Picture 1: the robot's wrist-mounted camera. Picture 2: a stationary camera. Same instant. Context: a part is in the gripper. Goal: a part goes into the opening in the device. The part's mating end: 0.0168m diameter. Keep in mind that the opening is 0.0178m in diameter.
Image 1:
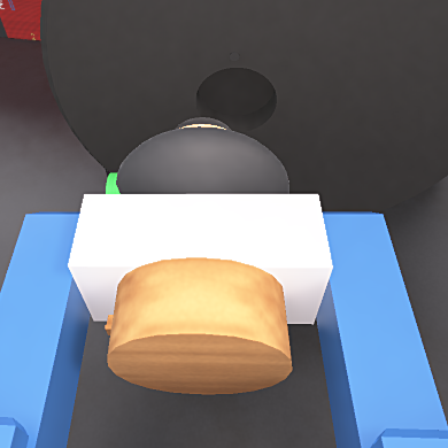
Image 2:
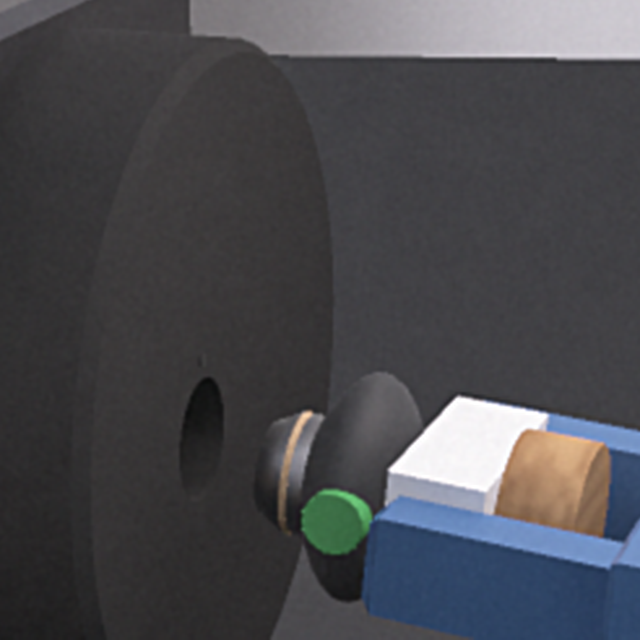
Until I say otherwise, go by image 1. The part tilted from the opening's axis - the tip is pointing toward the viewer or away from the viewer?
Toward
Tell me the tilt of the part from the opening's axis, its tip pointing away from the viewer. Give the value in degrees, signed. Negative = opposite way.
-4.9
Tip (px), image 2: (268, 466)
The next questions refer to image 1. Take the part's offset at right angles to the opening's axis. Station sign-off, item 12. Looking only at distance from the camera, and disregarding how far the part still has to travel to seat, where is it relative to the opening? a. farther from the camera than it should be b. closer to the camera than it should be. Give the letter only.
a
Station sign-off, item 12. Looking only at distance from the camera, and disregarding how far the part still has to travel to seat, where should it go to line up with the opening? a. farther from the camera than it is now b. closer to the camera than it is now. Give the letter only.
b
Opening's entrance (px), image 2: (202, 438)
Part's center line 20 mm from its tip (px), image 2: (410, 497)
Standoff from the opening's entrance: 12.2 mm
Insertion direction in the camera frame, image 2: [-0.87, -0.06, 0.48]
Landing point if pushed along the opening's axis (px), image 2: (185, 454)
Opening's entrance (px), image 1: (235, 101)
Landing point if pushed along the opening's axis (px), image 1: (205, 103)
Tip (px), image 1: (202, 139)
